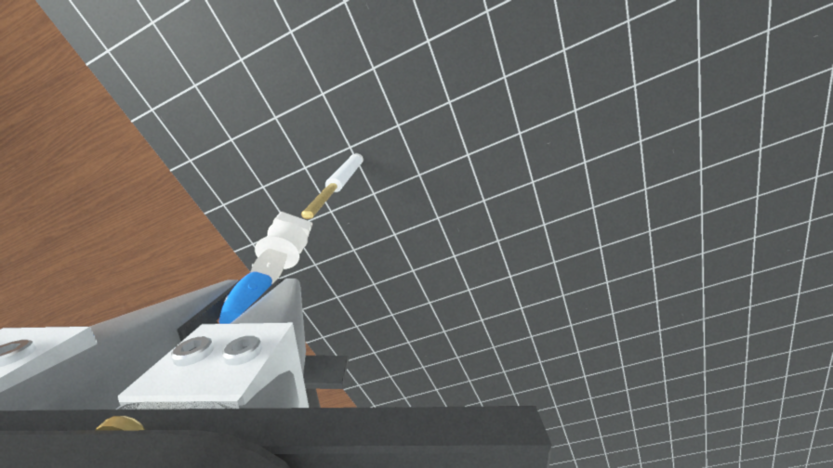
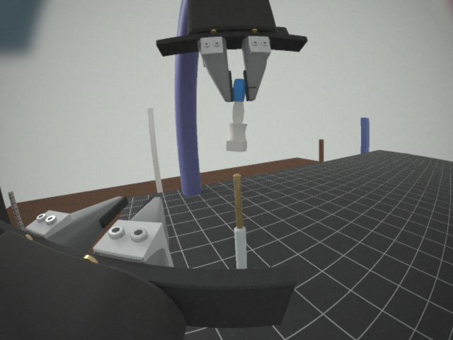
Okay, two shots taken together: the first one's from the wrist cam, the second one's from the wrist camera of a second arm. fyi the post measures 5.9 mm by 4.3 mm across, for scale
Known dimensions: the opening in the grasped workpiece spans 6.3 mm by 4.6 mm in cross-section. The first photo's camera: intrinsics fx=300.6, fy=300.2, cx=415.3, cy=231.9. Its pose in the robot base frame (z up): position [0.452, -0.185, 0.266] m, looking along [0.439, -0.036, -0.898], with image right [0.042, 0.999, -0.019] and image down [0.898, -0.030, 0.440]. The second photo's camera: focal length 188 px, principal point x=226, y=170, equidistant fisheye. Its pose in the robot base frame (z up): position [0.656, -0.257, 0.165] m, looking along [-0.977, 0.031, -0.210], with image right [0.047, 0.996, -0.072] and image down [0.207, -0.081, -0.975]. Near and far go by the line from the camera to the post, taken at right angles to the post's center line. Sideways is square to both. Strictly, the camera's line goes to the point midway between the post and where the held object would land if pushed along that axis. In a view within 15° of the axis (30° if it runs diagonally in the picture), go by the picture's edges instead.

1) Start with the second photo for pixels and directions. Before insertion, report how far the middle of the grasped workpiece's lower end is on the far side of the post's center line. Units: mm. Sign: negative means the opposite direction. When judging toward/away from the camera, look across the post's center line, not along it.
2.0

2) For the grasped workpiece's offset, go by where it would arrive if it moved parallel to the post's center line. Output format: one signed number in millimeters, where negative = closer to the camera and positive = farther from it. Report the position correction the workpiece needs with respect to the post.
-2.0

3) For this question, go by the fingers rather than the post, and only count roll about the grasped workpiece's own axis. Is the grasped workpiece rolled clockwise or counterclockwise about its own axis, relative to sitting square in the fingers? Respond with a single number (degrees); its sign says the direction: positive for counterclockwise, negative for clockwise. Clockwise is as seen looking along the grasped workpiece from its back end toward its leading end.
-27.5

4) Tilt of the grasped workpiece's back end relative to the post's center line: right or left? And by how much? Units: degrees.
right, 6.6 deg

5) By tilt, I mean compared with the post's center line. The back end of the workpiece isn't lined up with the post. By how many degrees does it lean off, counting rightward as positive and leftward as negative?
+6.6°

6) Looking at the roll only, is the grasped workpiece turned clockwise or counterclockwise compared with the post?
clockwise
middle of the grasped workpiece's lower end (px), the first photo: x=293, y=228
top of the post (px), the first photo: x=306, y=215
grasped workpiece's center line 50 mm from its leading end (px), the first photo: x=246, y=301
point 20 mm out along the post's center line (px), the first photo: x=291, y=233
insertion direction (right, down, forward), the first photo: [0.02, -0.44, 0.90]
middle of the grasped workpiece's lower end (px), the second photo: x=236, y=150
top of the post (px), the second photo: x=236, y=174
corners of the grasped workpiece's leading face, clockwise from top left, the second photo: x=225, y=150, x=231, y=149, x=246, y=150, x=241, y=152
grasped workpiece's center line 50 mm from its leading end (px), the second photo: x=239, y=89
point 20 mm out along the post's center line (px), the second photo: x=235, y=149
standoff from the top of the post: 18.9 mm
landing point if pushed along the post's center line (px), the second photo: x=237, y=173
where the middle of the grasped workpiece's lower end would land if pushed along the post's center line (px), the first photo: x=307, y=212
